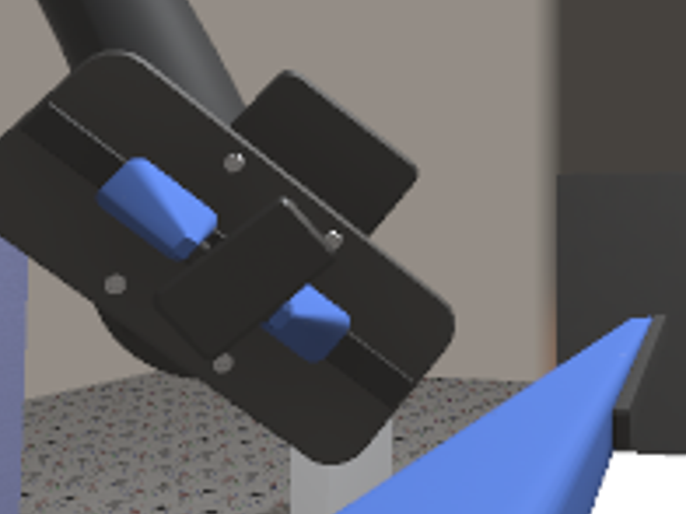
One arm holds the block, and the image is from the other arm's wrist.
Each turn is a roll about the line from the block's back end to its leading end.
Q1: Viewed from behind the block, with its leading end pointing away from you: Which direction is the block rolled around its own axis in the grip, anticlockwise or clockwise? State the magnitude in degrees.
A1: Anticlockwise, 9°
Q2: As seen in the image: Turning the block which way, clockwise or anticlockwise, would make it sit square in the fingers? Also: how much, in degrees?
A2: Anticlockwise, 9°
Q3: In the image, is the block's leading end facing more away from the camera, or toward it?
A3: Toward
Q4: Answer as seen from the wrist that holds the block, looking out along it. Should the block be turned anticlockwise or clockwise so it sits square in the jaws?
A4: Clockwise
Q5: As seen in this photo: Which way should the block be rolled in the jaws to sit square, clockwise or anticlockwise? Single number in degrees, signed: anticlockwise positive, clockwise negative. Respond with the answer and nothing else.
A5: 9
